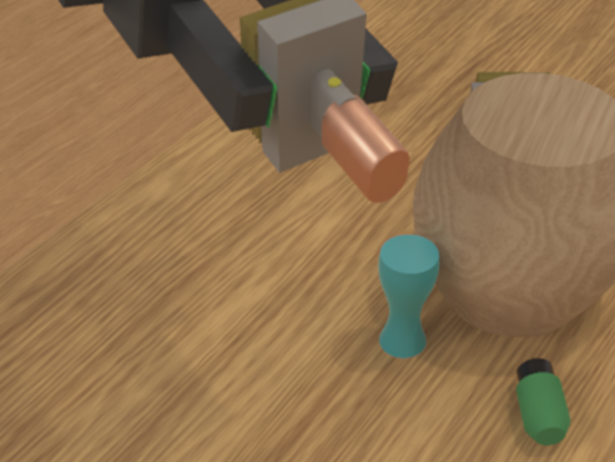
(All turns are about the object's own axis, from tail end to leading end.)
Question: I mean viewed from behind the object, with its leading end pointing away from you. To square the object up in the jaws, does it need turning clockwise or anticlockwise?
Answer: anticlockwise
